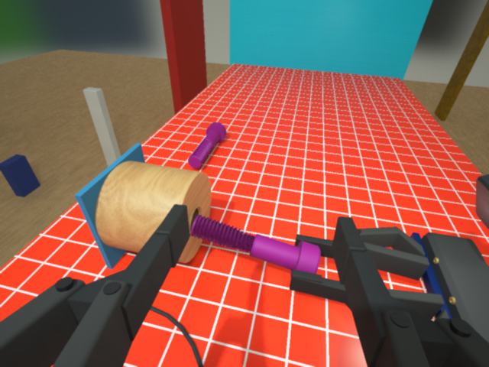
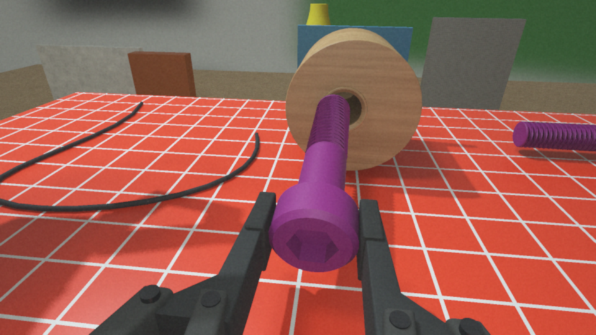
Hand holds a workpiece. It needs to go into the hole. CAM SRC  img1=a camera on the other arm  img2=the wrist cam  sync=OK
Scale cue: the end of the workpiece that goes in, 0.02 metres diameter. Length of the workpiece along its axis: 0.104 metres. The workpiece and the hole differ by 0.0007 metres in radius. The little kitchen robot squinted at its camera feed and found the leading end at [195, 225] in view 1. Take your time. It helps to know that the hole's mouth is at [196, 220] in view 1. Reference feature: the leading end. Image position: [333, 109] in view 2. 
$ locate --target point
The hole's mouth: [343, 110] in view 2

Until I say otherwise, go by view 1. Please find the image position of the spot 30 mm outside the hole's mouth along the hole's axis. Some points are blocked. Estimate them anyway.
[229, 227]
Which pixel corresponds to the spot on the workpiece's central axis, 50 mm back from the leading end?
[251, 243]
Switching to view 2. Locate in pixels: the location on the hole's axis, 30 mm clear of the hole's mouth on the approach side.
[343, 128]
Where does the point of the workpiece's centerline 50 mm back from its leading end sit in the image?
[325, 156]
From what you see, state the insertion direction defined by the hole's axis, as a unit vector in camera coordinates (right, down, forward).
[0.12, -0.46, 0.88]
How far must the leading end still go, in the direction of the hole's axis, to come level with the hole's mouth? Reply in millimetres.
1.5 mm
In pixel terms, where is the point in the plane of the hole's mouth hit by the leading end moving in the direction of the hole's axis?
[333, 108]
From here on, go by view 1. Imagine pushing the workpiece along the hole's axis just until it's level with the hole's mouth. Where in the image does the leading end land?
[193, 224]
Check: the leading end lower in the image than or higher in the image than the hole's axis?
Lower
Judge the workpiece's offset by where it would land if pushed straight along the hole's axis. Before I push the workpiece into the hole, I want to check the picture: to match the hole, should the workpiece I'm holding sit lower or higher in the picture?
higher
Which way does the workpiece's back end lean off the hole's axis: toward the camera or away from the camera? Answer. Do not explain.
Away
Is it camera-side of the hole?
Yes.
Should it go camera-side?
No.
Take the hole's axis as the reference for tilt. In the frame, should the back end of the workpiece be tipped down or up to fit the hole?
up
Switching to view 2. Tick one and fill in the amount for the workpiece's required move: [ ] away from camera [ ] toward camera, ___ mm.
Away from camera, 1.1 mm
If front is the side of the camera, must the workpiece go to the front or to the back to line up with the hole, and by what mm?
To the back, 1.1 mm.
